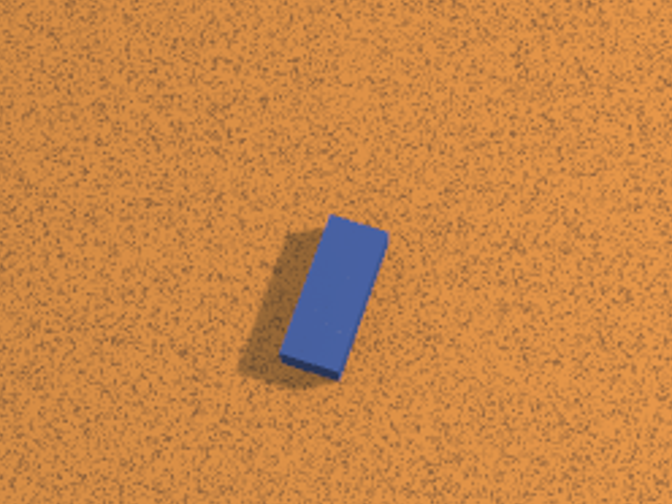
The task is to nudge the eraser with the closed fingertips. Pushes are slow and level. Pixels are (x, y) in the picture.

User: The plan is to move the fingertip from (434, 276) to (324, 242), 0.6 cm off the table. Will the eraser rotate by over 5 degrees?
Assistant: Yes.

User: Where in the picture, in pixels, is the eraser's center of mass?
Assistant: (334, 297)

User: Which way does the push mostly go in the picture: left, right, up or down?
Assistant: left
